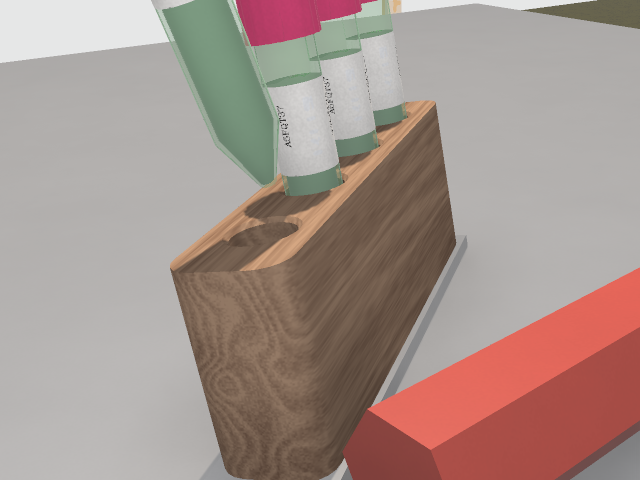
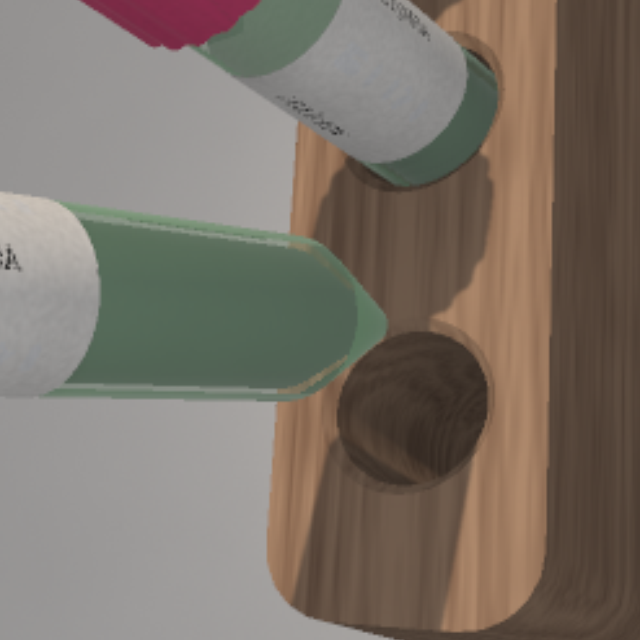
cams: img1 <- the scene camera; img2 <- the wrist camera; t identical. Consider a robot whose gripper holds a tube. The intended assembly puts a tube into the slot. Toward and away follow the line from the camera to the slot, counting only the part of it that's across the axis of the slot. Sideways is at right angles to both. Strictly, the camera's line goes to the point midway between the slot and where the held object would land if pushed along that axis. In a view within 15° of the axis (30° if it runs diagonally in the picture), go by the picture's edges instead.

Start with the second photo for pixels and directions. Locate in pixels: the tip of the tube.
(369, 325)
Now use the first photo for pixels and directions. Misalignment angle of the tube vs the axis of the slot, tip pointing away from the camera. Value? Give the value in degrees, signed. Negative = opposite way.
+10
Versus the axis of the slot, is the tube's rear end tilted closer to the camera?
yes
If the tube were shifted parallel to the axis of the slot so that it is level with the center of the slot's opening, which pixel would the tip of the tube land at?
(276, 221)
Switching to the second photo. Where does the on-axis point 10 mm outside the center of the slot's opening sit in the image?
(356, 382)
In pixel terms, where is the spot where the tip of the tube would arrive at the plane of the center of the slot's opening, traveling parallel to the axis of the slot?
(417, 350)
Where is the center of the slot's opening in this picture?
(403, 404)
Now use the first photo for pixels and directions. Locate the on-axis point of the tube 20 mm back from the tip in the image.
(239, 113)
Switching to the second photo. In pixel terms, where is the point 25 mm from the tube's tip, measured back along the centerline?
(220, 313)
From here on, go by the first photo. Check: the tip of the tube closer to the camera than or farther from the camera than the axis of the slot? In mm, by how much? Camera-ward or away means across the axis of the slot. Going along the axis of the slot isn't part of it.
4.9 mm farther
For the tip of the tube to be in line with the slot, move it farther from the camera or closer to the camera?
closer
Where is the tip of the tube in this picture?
(268, 183)
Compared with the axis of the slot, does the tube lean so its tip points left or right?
right
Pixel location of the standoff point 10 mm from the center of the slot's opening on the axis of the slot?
(253, 193)
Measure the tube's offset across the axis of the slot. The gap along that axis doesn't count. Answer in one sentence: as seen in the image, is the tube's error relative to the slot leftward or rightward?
Its error is rightward.
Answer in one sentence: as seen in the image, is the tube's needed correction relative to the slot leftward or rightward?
Its needed correction is leftward.
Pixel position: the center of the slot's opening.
(262, 230)
